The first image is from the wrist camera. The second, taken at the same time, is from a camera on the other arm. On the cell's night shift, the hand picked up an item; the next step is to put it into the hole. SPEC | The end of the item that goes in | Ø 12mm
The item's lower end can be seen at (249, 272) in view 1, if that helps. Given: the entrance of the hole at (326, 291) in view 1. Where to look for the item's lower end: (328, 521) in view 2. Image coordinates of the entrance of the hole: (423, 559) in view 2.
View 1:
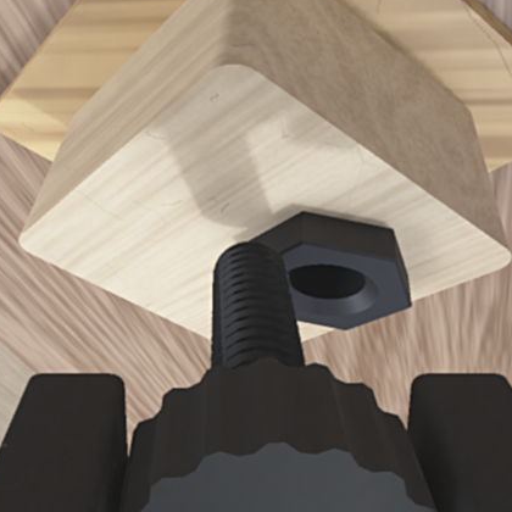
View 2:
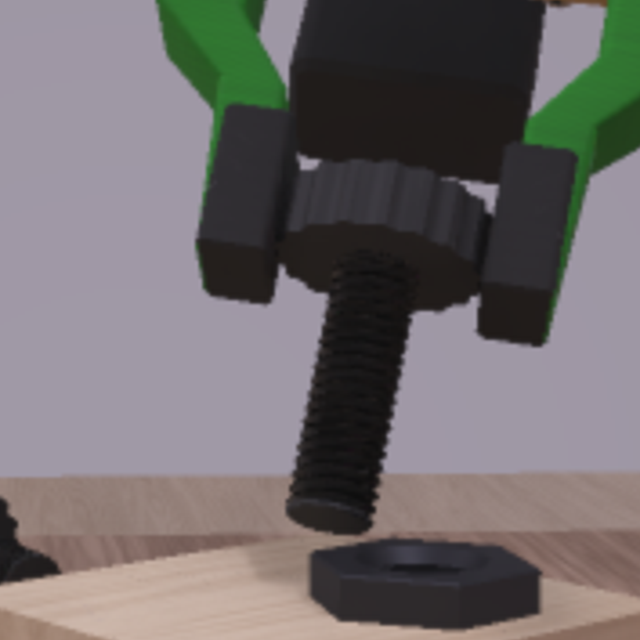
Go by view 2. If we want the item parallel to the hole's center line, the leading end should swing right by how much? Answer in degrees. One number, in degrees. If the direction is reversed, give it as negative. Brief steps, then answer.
Leading end at (328, 521)
30 mm back along its center line: (369, 311)
If it were straight, that would be at (333, 290)
The difference has a component of 35.2 px right
At about 7.66 px/mm, that's 35.2 / 7.66 = 4.6 mm
Its tail end leans asin(4.6 / 30) = 9° that way, so its leading end points left
Answer: 9
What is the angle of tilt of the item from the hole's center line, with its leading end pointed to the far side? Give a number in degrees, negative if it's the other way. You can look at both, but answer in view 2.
-28
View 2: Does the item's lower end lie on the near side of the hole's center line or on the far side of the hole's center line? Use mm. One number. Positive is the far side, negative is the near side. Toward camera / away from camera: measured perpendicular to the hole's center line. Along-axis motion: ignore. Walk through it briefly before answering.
View 2: leading end at (328, 521), hole at (423, 559)
View 1: leading end at (249, 272), hole at (326, 291)
Let g be the gap along the axis, d the offset away from view 2's camera, and s the offset to the right in view 2
s ≈ -12.3 mm
In view 2 it looks 4.6 mm out along the axis: 0.98 g + 0.2 d = 4.6
In view 1 it looks -2.1 mm out along the axis: 0.88 g - 0.47 d + 0.02 s = -2.1
Solving: g = 2.8 mm, d = 9.2 mm
Answer: 9.2
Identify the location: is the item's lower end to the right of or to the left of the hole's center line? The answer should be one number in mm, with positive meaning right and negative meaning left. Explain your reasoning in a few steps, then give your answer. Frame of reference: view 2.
Leading end at (328, 521), hole at (423, 559)
Gap along the axis ≈ 2.8 mm
Pushed straight in, it lands at (327, 542)
Its miss has a component of 96.3 px left
Scale that way ≈ 7.83 px/mm
Offset = 96.3 / 7.83 = 12.3 mm
Answer: -12.3
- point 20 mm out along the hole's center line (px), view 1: (327, 422)
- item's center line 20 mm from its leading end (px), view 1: (258, 364)
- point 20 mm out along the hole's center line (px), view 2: (428, 401)
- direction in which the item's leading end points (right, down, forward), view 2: [-0.21, 0.94, -0.28]
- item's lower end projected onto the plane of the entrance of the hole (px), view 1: (251, 256)
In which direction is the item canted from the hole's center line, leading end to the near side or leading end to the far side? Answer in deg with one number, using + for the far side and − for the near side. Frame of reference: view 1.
28
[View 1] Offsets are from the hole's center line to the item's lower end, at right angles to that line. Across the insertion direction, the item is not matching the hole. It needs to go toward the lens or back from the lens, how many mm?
Back from the lens, 9.0 mm.
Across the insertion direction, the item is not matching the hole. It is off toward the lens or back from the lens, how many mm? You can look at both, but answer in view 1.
Toward the lens, 9.0 mm.
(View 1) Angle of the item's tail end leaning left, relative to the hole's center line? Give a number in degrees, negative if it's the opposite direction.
-8
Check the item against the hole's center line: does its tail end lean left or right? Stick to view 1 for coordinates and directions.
right
